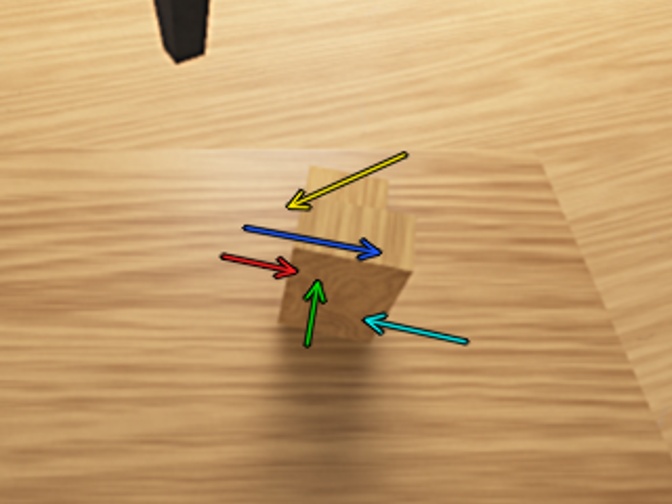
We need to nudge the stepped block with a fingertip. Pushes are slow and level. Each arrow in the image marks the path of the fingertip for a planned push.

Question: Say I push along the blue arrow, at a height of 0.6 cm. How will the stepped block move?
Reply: It slides, and turns clockwise by about 60° (seen from above).
